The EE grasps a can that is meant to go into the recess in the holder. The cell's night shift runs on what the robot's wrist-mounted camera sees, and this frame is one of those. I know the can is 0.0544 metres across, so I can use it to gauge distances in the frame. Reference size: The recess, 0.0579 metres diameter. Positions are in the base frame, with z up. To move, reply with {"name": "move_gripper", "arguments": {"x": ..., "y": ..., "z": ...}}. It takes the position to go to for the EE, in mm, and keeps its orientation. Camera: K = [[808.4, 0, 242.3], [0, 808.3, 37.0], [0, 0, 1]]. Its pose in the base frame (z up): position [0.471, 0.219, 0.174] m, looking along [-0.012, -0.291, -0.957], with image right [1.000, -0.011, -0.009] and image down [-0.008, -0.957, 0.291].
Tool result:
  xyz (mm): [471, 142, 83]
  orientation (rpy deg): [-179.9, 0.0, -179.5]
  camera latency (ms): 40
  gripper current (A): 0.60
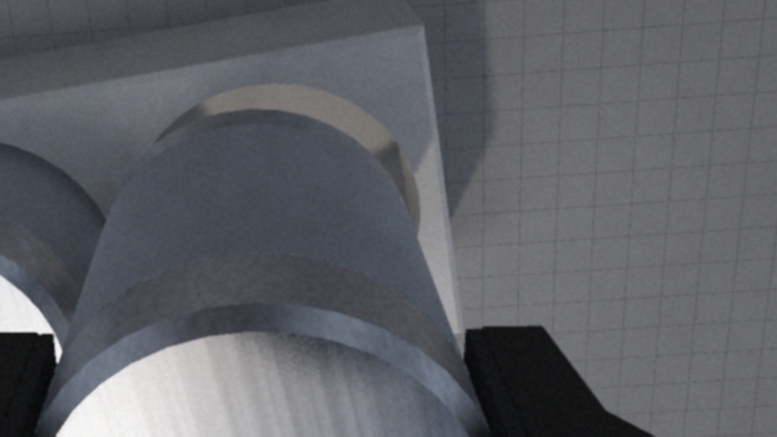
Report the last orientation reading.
[-179.9, 0.0, -179.5]
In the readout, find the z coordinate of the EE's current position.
83 mm
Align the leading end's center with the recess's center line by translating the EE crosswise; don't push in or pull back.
{"name": "move_gripper", "arguments": {"x": 475, "y": 138, "z": 83}}
